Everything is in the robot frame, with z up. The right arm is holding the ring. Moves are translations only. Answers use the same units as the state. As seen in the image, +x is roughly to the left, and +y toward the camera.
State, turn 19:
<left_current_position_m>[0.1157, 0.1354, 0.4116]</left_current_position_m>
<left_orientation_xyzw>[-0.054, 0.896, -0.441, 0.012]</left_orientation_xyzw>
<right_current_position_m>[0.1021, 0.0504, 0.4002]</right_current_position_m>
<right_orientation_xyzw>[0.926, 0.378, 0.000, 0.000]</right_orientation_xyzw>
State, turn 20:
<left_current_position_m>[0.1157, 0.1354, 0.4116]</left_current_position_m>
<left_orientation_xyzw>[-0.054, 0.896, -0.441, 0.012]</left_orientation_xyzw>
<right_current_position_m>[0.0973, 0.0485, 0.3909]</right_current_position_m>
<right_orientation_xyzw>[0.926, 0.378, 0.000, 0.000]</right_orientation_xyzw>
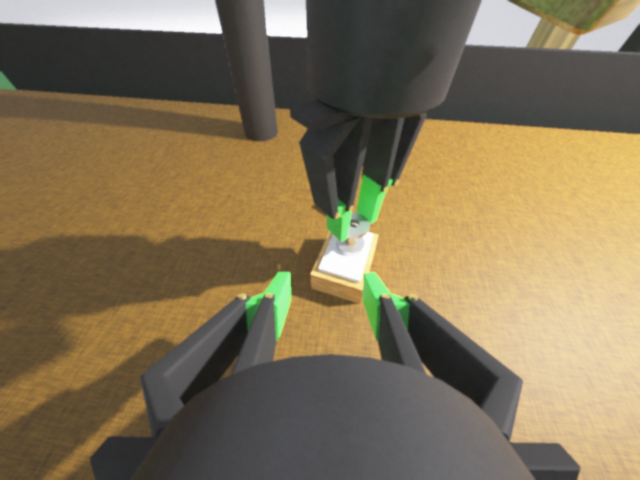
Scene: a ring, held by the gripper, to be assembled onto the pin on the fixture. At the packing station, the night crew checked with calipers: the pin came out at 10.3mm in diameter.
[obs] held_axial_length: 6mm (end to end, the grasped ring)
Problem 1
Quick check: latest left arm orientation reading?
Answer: [-0.054, 0.896, -0.441, 0.012]
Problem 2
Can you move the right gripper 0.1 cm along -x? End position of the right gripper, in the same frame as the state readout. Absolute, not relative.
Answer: [0.0963, 0.0485, 0.3909]
